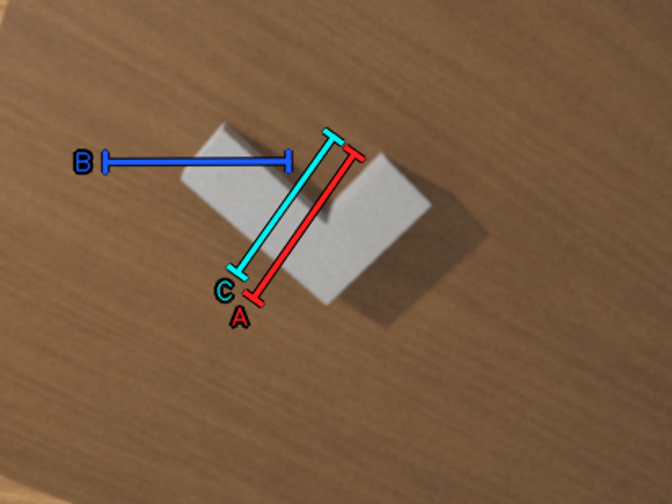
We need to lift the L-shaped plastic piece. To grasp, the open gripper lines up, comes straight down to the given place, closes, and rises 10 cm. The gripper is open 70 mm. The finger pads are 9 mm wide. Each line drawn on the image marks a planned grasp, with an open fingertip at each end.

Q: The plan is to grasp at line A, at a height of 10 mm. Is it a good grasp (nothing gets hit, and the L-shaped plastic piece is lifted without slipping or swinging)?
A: Yes.
